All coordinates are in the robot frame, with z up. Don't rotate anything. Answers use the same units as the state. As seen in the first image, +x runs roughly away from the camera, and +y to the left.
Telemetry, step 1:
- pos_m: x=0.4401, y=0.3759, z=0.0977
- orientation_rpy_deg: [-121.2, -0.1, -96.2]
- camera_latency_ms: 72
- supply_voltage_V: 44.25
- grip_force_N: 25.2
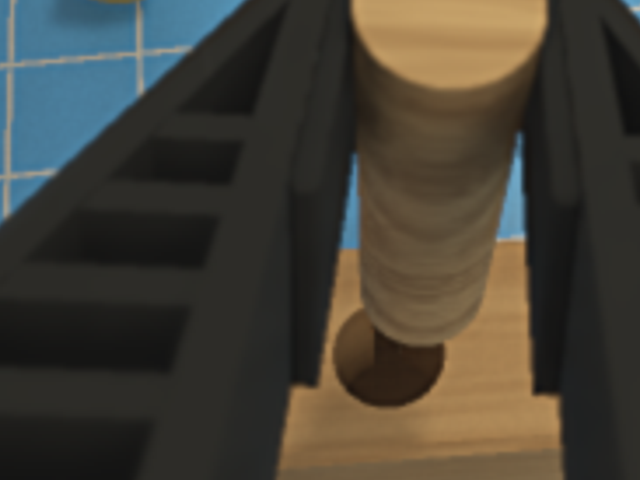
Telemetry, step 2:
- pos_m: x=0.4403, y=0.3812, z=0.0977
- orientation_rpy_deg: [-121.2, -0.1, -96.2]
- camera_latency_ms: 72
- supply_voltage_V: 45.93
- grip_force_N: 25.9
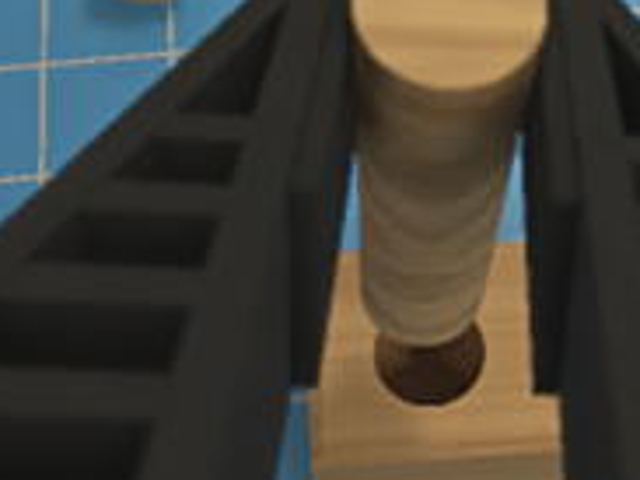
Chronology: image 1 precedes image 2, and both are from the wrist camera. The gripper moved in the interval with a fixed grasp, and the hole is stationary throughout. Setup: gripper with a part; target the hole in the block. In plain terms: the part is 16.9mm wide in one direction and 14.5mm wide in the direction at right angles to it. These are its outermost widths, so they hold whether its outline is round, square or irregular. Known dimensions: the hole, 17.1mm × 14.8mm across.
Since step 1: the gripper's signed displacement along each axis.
x=0.0002, y=0.0053, z=0.0000
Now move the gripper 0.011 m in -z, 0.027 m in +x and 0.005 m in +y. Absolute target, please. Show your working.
Now at x=0.4403, y=0.3812, z=0.0977
Move by x=0.0270, y=0.0050, z=-0.0110
x: 0.4403 + 0.0270 = 0.4673
y: 0.3812 + 0.0050 = 0.3862
z: 0.0977 - 0.0110 = 0.0867
So: x=0.4673, y=0.3862, z=0.0867
